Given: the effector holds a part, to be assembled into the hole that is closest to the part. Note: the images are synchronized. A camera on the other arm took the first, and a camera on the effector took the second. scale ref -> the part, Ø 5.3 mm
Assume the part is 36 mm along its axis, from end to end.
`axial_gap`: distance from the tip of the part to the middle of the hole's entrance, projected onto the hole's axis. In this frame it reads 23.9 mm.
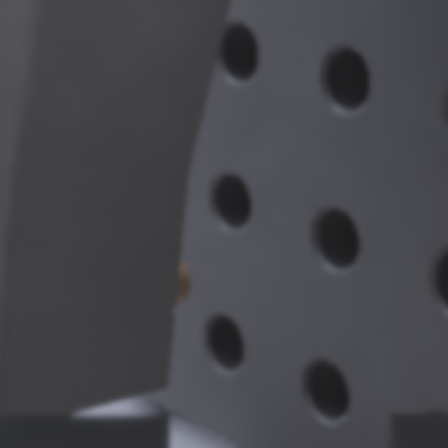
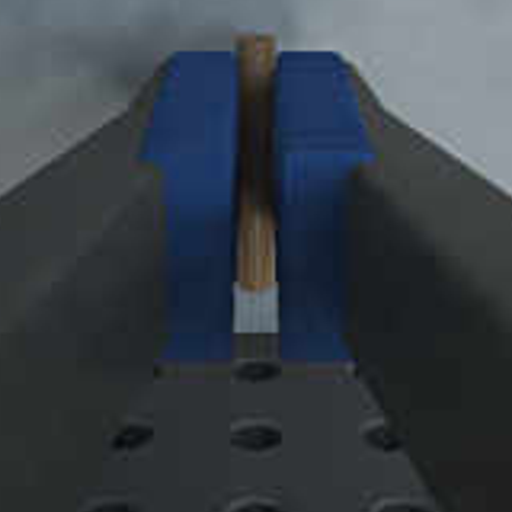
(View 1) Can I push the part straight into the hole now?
Yes. It's lined up and straight, so slide it straight in.
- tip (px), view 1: (175, 279)
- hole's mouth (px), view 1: (334, 239)
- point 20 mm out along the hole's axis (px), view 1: (203, 268)
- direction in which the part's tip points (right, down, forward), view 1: [0.75, -0.11, 0.66]
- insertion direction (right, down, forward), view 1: [0.75, -0.12, 0.65]
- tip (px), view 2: (256, 284)
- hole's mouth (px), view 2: (255, 434)
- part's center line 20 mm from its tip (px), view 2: (256, 151)
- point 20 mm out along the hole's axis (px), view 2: (256, 311)
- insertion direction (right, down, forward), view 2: [0.00, 0.96, 0.29]
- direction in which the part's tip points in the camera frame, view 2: [0.00, 0.96, 0.29]
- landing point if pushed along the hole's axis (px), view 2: (255, 431)
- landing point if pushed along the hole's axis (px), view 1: (334, 244)
